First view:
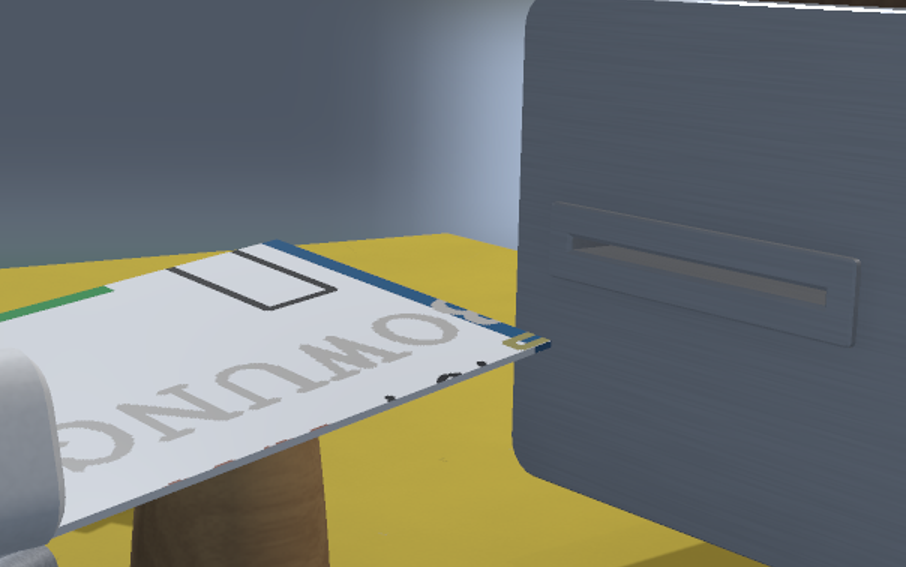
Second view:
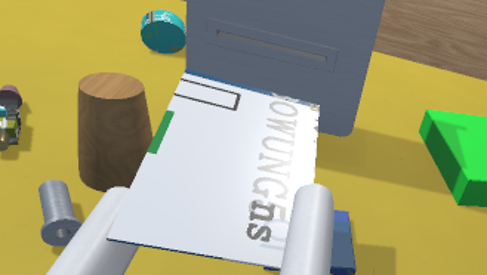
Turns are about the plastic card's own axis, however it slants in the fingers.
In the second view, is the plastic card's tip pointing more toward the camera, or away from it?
Away
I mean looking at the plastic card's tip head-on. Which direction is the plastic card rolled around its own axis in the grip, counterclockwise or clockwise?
Counterclockwise
